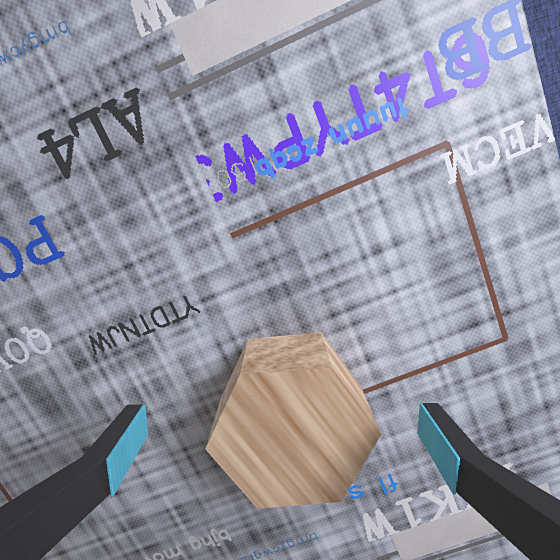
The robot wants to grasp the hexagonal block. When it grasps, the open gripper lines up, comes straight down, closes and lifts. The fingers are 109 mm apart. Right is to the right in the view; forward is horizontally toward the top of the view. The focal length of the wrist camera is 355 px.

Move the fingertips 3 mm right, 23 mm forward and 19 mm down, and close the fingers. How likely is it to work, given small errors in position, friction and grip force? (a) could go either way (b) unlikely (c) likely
a
